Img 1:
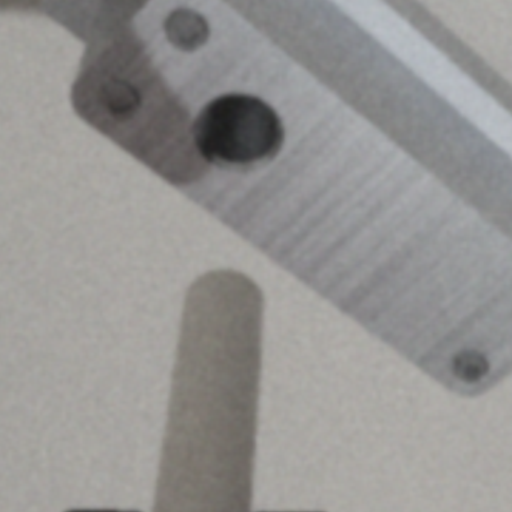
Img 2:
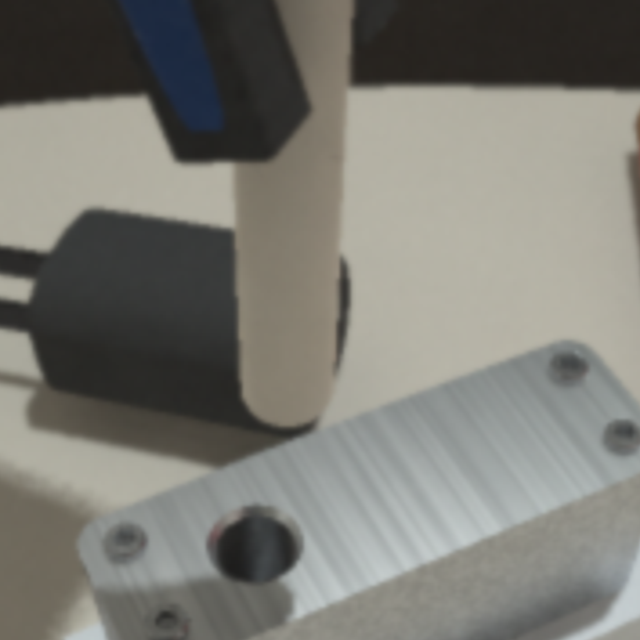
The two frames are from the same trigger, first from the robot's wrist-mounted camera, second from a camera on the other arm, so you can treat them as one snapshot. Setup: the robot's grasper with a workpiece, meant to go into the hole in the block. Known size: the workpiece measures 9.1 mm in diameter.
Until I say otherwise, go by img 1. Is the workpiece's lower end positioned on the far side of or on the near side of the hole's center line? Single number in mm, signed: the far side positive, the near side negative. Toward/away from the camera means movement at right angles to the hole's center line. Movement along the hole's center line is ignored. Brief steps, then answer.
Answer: Img 1: tip at (224, 297), hole at (238, 133)
Img 2: tip at (287, 394), hole at (255, 543)
Let g be the gap along the axis, d the offset away from img 1's camera, and s the offset to the right in img 1
s ≈ 0.5 mm
In img 1 it looks 18.4 mm out along the axis: 0.48 g + 0.88 d = 18.4
In img 2 it looks 14.3 mm out along the axis: 0.58 g - 0.47 d + 0.66 s = 14.3
Solving: g = 28.5 mm, d = 5.4 mm
=> 5.4
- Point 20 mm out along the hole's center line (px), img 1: (229, 216)
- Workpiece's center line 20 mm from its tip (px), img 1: (212, 418)
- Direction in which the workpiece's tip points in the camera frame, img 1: [-0.08, -0.58, 0.81]
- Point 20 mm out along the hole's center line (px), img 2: (243, 433)
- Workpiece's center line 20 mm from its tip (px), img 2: (288, 245)
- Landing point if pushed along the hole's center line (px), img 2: (298, 558)
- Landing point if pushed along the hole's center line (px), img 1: (238, 171)
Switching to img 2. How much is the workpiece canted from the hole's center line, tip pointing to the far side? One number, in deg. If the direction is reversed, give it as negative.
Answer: 1
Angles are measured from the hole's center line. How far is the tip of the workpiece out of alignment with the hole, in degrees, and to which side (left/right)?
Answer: 2 degrees, left
